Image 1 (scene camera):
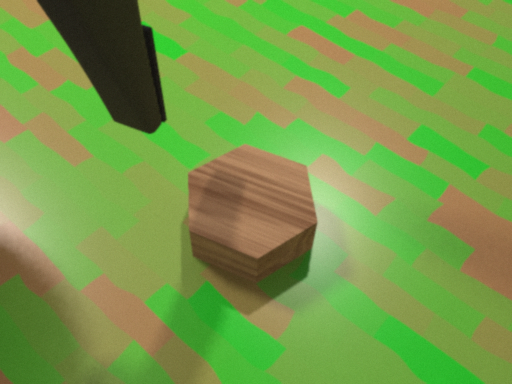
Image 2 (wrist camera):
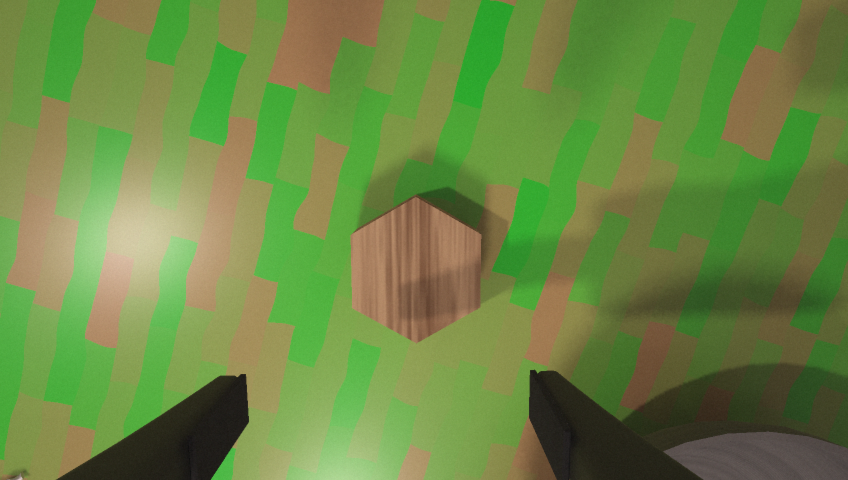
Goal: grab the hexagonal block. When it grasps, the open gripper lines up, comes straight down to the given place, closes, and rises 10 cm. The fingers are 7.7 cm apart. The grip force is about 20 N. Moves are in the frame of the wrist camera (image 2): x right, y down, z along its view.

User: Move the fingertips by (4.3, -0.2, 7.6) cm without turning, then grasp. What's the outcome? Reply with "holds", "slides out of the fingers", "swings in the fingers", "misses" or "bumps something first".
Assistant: bumps something first

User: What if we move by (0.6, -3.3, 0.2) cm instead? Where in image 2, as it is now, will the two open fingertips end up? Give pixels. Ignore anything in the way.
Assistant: (274, 274) and (550, 271)

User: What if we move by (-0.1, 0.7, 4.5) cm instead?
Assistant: (290, 377) and (501, 374)

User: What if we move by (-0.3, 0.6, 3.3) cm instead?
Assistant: (272, 385) and (498, 382)

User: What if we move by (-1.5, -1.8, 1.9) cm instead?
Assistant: (220, 320) and (467, 317)
